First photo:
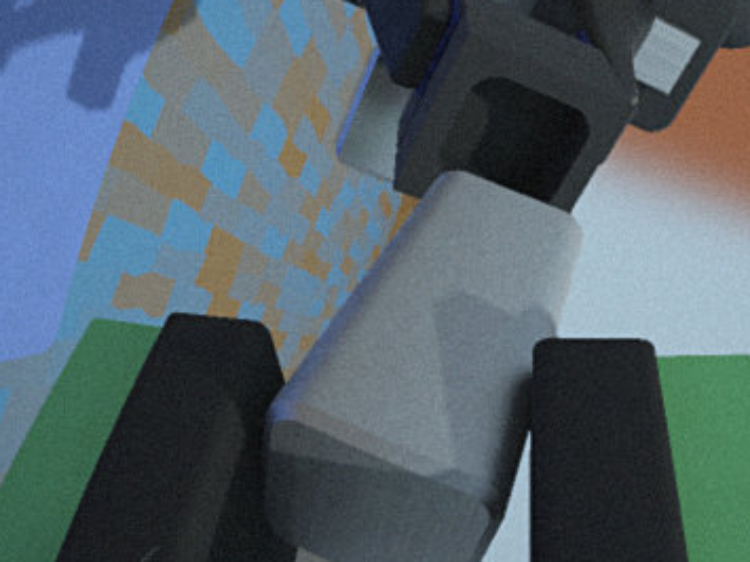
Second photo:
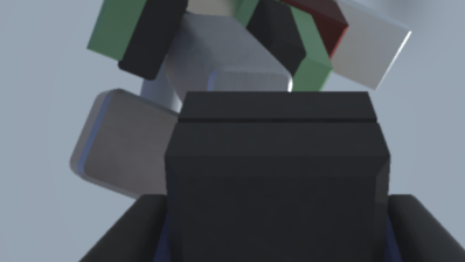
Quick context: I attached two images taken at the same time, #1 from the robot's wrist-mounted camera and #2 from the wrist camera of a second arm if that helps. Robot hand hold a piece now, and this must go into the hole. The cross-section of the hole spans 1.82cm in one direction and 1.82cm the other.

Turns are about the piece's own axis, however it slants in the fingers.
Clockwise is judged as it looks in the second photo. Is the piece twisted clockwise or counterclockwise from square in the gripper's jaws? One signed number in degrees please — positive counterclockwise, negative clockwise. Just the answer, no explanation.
17
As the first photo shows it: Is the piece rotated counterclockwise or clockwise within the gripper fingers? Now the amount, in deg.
Clockwise, 17°
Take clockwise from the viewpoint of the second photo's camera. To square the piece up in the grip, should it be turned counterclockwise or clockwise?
Clockwise
